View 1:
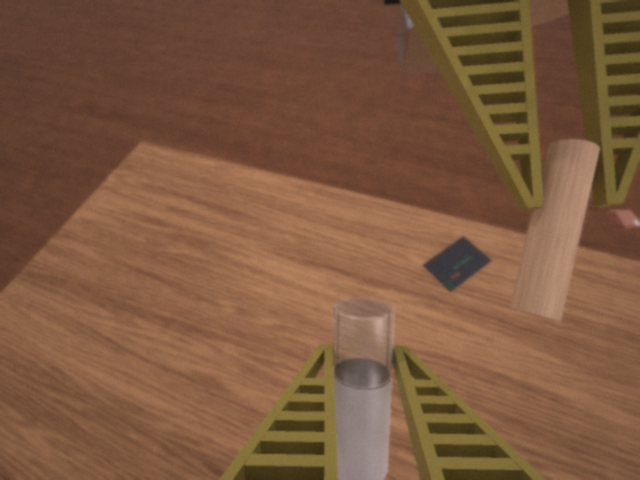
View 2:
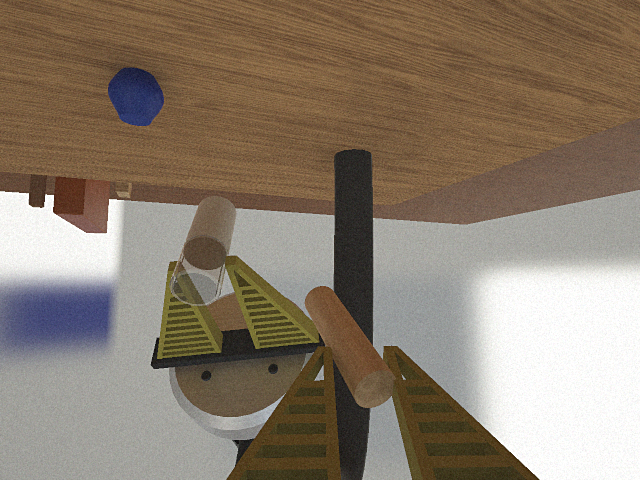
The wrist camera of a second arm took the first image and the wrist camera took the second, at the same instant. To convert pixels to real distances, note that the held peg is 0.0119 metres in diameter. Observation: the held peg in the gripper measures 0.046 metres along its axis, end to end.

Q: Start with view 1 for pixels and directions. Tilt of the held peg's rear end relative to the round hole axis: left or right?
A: Right

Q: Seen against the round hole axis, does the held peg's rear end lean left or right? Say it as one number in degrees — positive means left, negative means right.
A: -9.4

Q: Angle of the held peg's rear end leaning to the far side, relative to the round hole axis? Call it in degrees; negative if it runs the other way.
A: 17.3

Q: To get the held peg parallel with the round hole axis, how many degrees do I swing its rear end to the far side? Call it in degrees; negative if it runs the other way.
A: -17.3
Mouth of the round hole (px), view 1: (363, 307)
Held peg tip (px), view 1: (534, 314)
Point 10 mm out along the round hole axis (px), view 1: (365, 274)
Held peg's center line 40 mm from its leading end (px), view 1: (567, 170)
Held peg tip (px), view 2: (320, 300)
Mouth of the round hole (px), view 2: (195, 289)
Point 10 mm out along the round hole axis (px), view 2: (189, 310)
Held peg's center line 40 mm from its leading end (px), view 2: (365, 373)
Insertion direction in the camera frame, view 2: [-0.08, -0.59, 0.81]
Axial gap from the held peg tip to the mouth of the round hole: 2.2 mm
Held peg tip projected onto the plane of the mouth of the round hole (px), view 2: (319, 296)
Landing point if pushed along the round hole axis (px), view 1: (533, 322)
